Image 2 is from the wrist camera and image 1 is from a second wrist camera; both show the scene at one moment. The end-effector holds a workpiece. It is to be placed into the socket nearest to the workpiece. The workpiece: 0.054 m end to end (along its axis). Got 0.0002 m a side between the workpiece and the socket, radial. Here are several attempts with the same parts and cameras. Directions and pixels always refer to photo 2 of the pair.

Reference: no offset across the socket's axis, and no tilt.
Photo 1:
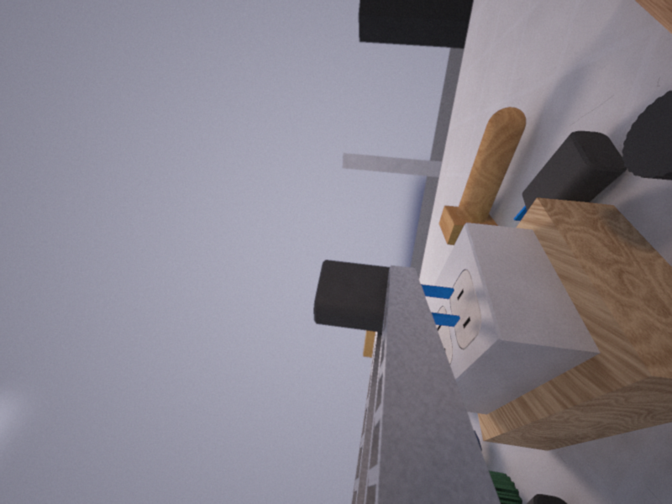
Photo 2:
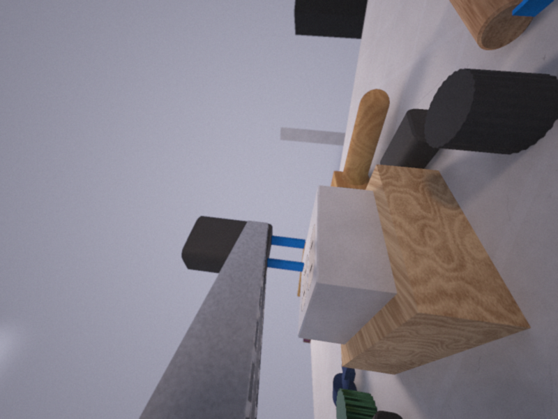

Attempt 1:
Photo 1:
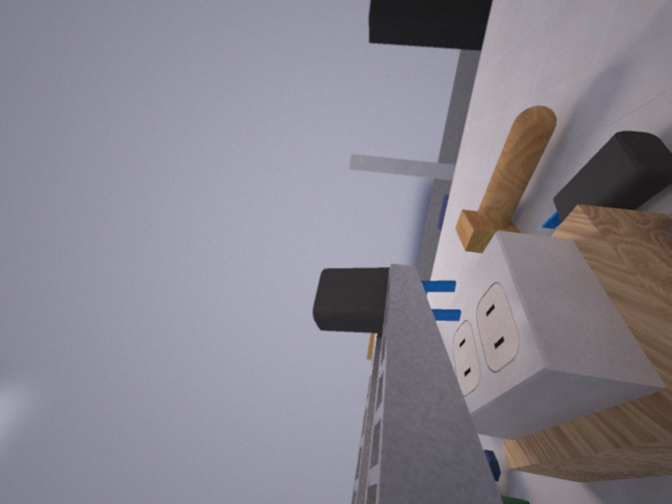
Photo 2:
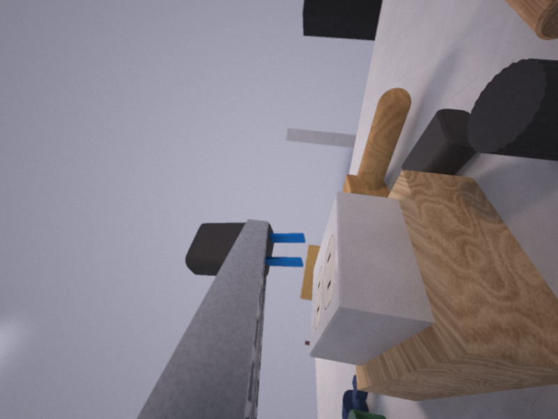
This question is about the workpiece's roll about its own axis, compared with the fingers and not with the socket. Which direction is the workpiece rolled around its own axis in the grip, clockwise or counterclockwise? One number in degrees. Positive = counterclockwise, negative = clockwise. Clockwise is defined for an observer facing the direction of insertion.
-2
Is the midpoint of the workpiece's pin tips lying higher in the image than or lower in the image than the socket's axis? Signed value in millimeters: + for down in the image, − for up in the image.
-7
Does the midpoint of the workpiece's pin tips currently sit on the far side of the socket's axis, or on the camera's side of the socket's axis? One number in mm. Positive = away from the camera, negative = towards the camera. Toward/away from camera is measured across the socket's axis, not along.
4
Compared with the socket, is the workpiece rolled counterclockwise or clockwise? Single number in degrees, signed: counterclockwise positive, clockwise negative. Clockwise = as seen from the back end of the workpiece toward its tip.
-3
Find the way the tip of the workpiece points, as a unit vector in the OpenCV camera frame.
[0.97, -0.03, -0.26]

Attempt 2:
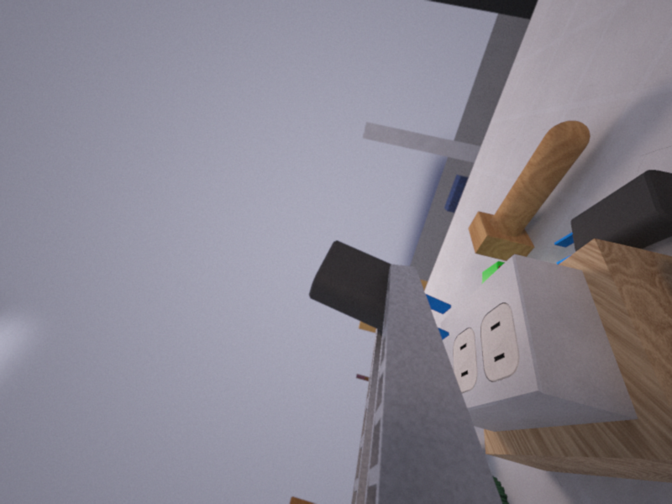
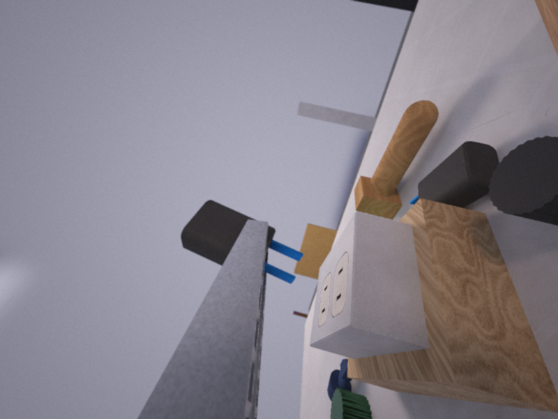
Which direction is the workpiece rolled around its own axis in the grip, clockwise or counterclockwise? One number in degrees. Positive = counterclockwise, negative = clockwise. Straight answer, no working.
0
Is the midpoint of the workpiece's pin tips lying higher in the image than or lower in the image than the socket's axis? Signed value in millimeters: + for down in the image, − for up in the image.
-2
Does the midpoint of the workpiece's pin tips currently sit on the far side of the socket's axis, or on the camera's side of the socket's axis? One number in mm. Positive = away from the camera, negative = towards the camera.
-2
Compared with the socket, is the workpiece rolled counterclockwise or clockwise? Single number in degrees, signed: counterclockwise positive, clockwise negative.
5
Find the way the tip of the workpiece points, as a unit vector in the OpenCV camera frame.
[0.91, 0.40, -0.06]

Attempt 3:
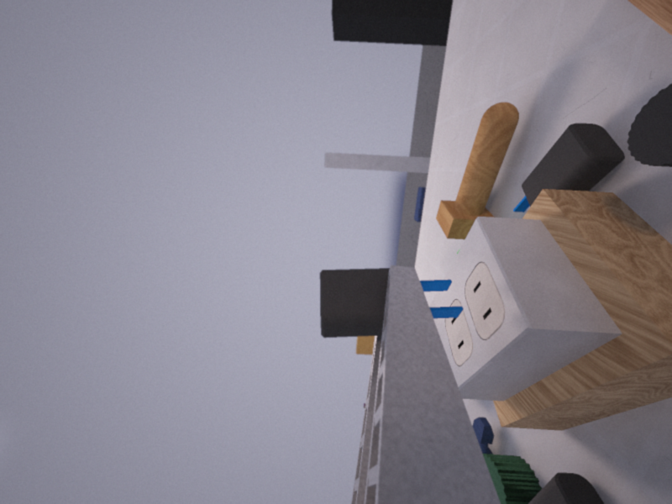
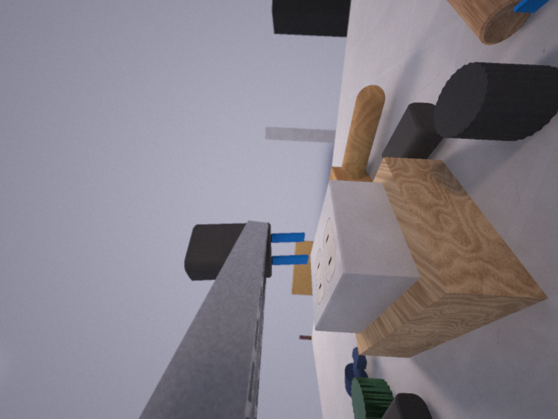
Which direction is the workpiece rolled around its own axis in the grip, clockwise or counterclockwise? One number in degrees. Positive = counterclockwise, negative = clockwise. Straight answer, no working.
0
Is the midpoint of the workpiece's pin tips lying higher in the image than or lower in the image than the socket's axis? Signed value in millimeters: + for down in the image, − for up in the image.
0
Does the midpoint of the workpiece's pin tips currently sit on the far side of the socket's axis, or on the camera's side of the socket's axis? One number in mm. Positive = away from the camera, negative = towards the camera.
0
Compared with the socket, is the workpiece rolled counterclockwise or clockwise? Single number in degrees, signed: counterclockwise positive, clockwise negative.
0
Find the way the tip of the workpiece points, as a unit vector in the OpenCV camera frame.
[1.00, -0.03, 0.04]

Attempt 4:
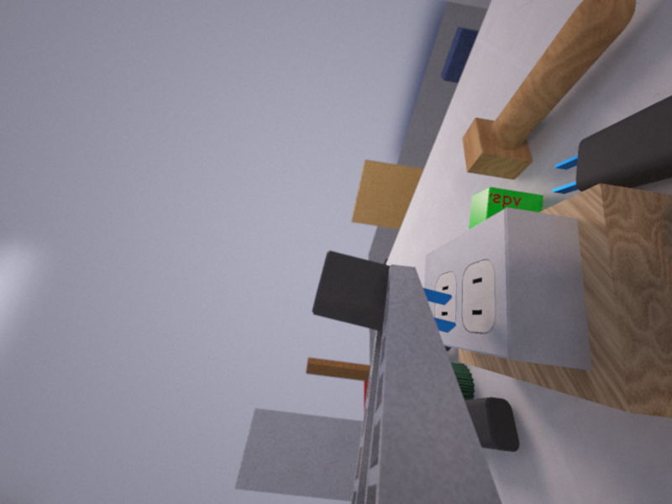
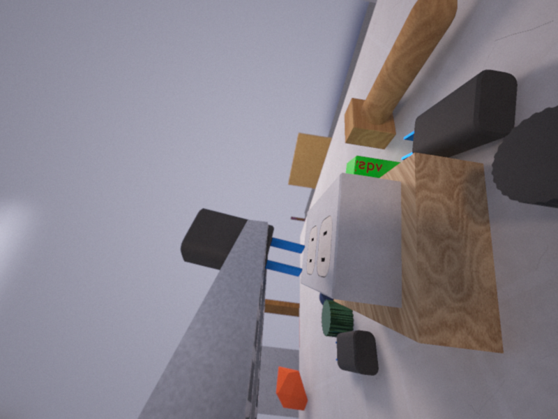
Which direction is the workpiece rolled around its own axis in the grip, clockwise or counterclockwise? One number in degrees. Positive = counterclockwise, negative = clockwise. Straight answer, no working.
-1
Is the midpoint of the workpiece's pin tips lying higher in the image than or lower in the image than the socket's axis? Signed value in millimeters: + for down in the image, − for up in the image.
8
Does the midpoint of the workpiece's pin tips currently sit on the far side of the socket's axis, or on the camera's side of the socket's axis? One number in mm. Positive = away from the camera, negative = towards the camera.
2
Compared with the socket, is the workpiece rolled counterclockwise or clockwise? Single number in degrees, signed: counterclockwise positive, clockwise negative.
27
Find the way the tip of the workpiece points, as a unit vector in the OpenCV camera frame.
[0.97, 0.25, 0.02]

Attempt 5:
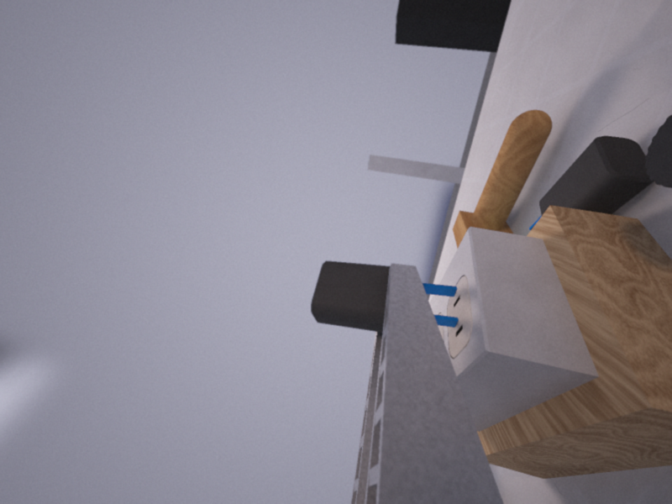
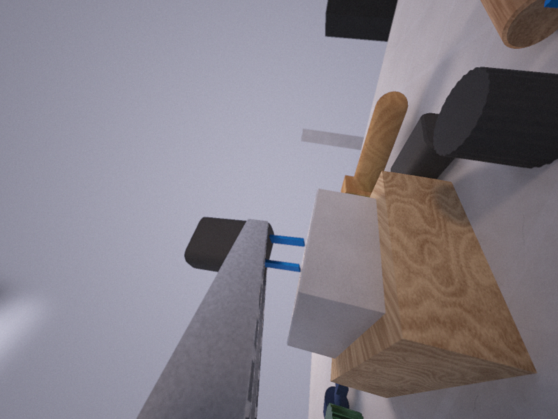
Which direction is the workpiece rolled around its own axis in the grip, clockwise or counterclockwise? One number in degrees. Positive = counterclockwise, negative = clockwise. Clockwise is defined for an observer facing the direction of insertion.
-9
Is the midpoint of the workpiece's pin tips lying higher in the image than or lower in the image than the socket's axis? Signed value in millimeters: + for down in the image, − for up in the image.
-3
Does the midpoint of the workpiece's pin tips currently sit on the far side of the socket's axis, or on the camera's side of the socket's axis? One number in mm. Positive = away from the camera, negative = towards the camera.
0
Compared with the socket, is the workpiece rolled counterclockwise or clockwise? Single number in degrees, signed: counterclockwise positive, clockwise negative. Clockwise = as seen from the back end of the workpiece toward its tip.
-9
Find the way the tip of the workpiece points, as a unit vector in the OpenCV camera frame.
[0.96, 0.07, -0.26]
